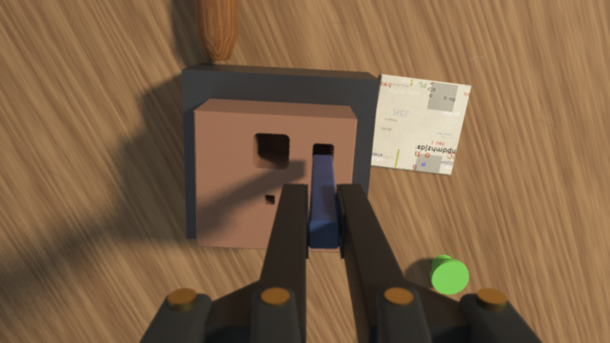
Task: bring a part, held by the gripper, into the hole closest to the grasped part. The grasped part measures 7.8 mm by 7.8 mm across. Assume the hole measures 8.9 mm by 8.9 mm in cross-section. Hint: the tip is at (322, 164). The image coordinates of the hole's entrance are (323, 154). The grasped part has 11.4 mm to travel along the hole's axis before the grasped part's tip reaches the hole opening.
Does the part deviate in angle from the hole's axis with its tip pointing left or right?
right
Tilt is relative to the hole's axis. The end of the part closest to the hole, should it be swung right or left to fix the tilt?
It should be swung left.
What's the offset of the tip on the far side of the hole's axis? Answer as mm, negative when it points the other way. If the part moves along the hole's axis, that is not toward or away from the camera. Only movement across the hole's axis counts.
+1.0
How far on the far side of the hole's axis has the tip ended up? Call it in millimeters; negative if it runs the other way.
+1.0
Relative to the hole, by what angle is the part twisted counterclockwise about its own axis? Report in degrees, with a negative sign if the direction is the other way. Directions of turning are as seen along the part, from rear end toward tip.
+3
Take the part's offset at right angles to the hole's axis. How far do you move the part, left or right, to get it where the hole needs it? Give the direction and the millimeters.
0.8 mm right
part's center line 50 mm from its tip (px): (323, 212)
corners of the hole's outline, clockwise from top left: (312, 143), (334, 144), (332, 164), (311, 163)
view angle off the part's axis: 16 degrees
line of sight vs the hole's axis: 15 degrees
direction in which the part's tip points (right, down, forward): [0.03, -0.29, 0.96]
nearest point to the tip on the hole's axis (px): (324, 161)
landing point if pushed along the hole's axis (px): (321, 156)
